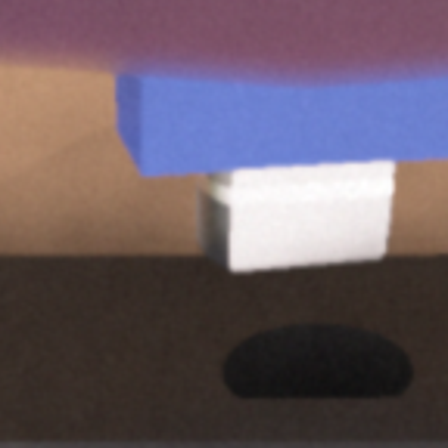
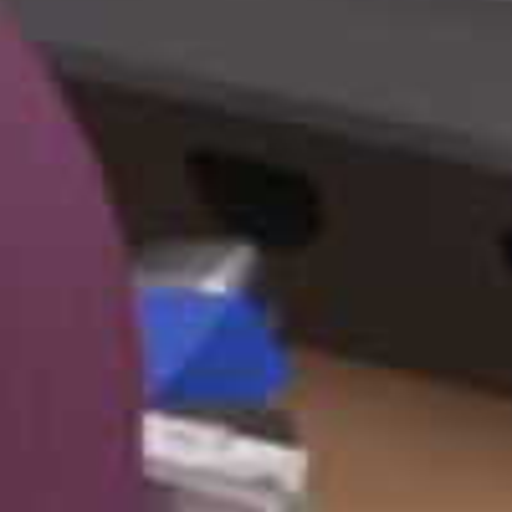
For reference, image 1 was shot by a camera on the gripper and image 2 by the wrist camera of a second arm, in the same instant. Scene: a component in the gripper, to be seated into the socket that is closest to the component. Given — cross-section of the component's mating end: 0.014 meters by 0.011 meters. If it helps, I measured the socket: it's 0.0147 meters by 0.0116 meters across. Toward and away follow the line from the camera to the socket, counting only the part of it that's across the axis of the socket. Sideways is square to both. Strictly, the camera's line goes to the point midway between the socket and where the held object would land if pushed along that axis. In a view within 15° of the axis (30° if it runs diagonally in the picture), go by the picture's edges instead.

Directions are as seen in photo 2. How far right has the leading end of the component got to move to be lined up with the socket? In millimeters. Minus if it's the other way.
-2.0

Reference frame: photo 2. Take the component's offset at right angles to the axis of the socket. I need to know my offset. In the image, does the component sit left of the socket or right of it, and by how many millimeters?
Right of it, 2.0 mm

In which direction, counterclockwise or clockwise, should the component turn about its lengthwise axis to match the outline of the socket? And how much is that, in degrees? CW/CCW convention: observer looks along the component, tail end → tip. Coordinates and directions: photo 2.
18 degrees clockwise

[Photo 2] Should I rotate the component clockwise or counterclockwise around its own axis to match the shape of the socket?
clockwise

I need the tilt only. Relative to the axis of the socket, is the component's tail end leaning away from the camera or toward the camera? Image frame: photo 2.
away

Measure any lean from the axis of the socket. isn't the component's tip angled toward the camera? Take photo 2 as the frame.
yes
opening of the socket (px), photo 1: (317, 368)
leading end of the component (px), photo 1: (291, 243)
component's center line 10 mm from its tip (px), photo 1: (299, 112)
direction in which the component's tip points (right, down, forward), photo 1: [-0.06, 0.89, 0.45]
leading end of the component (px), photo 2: (218, 273)
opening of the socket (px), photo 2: (256, 191)
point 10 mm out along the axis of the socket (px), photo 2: (199, 261)
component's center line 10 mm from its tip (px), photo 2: (153, 346)
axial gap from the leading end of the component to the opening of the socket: 10.2 mm
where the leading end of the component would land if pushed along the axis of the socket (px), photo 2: (276, 202)
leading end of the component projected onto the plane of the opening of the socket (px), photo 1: (292, 363)
